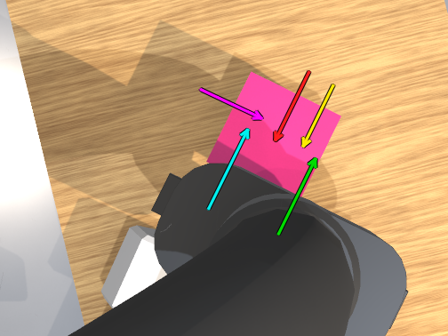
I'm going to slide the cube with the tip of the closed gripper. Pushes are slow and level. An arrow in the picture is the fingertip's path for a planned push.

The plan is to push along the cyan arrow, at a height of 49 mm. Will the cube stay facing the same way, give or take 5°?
No.
